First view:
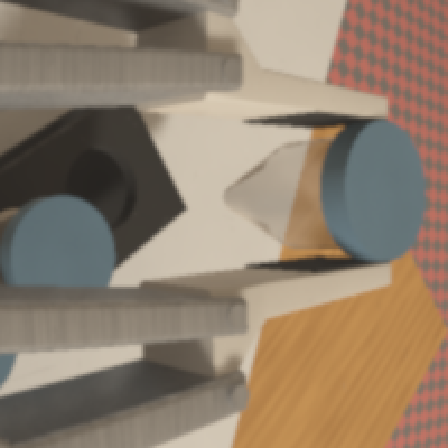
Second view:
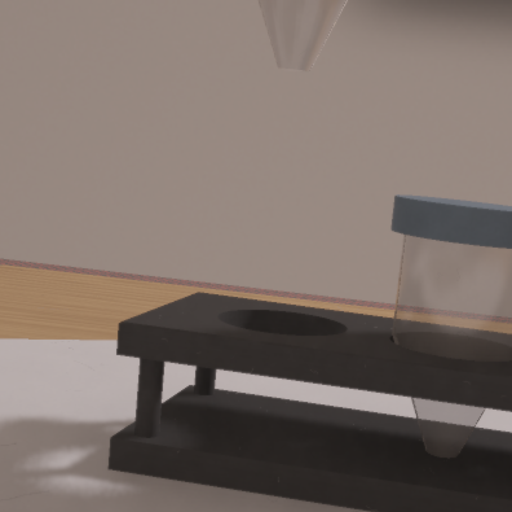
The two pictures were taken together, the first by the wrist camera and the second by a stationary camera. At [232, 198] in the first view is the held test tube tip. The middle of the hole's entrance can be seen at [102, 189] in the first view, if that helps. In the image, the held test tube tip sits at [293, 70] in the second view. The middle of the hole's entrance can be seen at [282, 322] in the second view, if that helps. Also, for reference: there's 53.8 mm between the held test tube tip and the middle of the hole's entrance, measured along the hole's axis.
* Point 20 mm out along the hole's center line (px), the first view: [137, 186]
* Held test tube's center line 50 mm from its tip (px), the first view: [376, 191]
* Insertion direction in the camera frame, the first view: [-0.78, 0.05, 0.63]
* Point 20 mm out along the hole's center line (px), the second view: [292, 230]
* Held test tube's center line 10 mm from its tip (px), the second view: [298, 23]
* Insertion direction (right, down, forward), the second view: [-0.11, 0.98, 0.16]
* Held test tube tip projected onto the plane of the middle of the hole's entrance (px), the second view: [270, 313]
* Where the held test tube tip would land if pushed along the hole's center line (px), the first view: [125, 203]
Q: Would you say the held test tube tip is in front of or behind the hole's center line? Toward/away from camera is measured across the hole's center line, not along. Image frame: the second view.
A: Behind
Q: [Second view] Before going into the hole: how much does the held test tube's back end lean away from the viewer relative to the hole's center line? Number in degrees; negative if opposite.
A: 0
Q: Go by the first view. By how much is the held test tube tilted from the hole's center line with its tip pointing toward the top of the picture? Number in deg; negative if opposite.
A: 0
